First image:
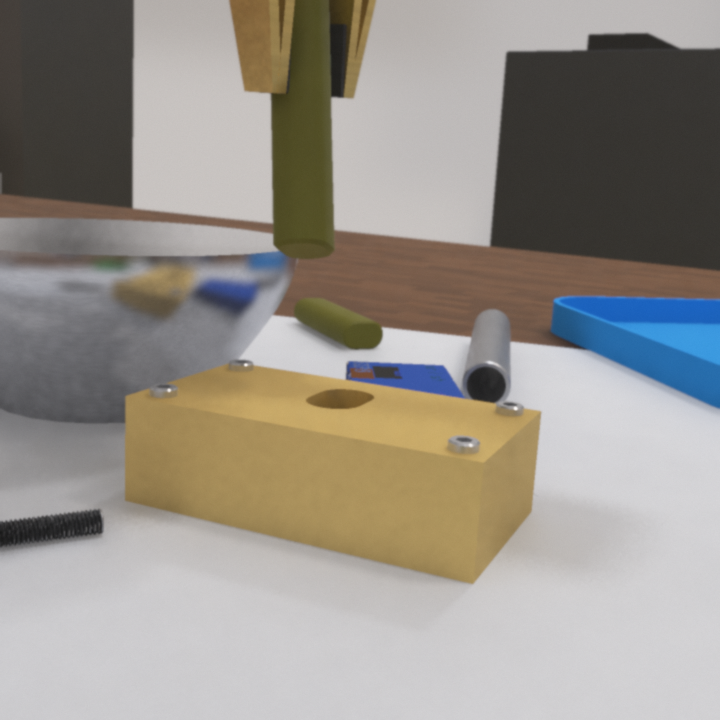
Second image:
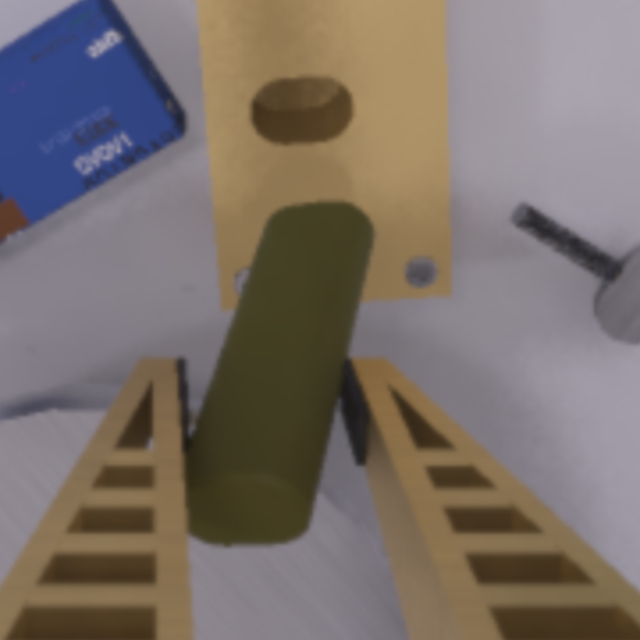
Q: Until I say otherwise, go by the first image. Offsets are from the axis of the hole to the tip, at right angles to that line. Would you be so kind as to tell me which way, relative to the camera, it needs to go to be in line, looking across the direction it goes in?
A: Toward the camera
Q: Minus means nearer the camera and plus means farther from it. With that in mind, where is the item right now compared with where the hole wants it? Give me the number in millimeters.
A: +4 mm
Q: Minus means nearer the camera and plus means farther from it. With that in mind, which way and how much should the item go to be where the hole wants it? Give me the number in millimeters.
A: -4 mm
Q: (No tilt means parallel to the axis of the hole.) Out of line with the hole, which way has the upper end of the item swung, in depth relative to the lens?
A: Away from the lens
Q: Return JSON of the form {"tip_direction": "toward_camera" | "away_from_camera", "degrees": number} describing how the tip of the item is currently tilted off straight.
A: {"tip_direction": "toward_camera", "degrees": 18}
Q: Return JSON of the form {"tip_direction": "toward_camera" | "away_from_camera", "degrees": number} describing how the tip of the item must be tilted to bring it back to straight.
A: {"tip_direction": "away_from_camera", "degrees": 18}
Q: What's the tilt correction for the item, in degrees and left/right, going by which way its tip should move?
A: 4° left
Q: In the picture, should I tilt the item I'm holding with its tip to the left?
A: Yes
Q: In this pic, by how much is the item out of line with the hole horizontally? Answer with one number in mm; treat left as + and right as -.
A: +9 mm
